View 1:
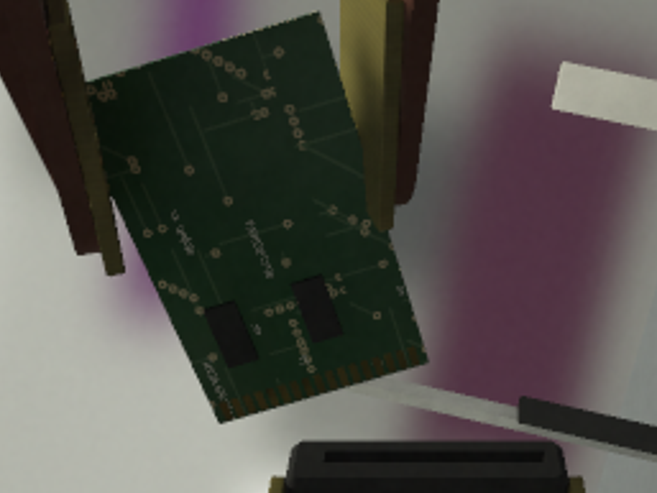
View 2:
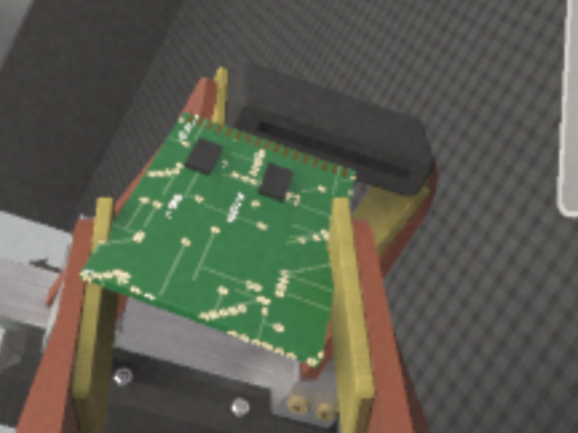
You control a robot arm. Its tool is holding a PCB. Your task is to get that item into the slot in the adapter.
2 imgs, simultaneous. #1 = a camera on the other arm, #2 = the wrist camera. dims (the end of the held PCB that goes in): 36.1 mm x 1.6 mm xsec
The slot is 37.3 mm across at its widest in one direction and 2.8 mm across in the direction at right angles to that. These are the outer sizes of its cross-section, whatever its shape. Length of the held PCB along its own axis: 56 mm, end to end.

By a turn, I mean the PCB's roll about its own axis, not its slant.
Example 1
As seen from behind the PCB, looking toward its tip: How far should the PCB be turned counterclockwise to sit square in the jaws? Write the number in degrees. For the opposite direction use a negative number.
15.2

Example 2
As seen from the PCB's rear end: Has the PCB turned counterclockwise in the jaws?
No

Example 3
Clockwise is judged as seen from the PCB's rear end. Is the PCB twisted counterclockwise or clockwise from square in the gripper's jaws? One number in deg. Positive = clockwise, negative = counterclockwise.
15.2

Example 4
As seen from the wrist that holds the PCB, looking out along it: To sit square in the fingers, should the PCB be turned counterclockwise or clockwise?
Counterclockwise
